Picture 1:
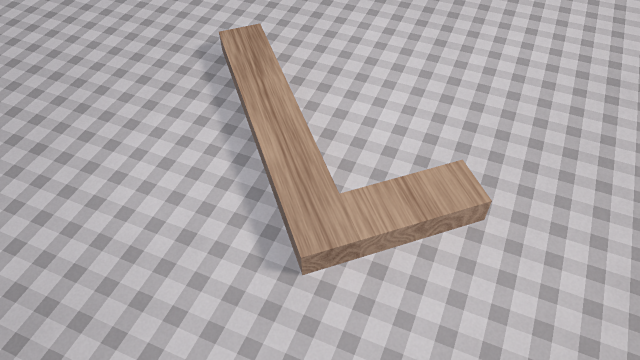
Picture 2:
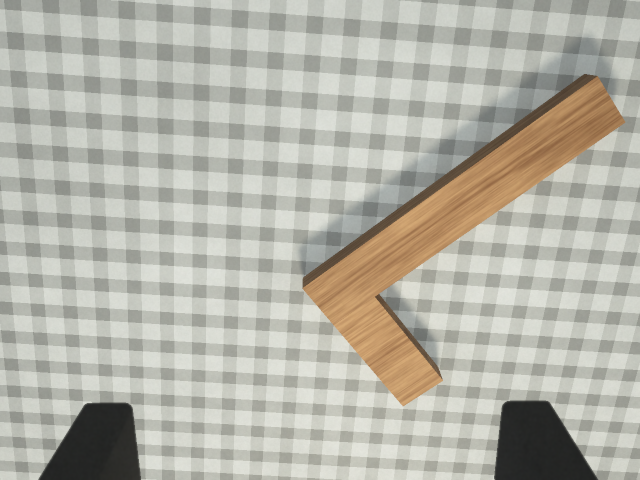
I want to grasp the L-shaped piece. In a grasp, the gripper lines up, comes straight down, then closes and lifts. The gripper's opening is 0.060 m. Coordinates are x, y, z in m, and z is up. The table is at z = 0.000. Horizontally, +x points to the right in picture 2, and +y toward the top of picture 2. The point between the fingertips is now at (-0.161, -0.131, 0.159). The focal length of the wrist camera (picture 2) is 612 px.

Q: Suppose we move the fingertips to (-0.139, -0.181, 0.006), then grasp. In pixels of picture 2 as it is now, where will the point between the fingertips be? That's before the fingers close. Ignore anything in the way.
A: (366, 312)

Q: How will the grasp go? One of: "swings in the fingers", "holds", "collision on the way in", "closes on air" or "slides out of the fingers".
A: holds

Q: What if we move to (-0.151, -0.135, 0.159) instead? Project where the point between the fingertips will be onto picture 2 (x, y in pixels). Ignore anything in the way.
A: (373, 461)
